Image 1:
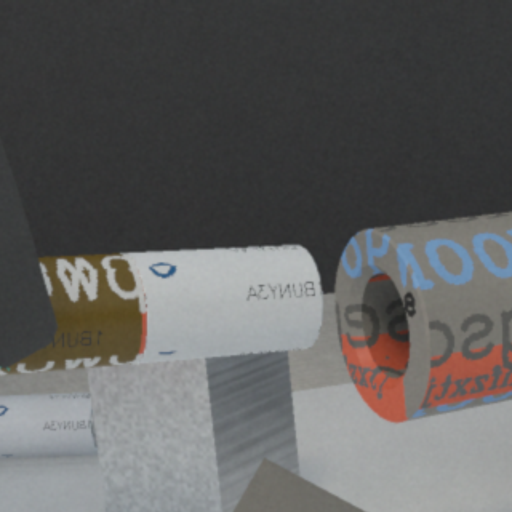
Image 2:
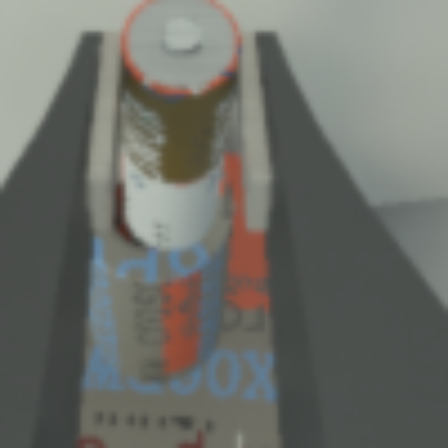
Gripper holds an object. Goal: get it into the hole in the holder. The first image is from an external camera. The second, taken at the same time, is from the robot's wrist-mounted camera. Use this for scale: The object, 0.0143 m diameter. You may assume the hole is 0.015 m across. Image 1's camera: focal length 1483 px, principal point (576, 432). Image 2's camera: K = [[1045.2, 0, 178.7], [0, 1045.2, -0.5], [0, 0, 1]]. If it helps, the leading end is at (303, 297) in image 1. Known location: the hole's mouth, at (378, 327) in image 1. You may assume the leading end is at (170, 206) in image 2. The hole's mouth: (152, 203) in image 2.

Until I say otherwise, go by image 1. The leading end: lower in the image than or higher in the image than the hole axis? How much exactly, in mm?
Higher, 5.7 mm

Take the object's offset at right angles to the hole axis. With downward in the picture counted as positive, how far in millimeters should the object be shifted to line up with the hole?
+5.7 mm

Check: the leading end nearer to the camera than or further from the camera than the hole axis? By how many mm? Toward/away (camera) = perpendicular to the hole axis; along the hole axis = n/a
Further, 2.4 mm

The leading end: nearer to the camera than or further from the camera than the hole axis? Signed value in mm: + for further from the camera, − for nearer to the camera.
+2.4

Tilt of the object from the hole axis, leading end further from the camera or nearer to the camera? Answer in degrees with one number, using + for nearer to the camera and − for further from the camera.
+1

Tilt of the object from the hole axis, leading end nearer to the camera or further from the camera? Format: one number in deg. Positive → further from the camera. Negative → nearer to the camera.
-1

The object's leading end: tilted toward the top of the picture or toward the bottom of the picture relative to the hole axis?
Down

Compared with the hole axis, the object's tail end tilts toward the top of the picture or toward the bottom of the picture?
Up
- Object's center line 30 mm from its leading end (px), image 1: (83, 312)
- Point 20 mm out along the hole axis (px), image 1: (245, 348)
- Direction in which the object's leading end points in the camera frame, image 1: [0.83, -0.11, 0.54]
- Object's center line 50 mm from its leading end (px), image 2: (181, 40)
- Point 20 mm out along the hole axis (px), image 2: (150, 143)
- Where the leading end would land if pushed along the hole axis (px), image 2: (170, 233)
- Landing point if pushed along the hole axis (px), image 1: (364, 288)

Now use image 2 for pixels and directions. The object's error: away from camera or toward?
Toward the camera.

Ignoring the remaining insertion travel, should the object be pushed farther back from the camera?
Yes.
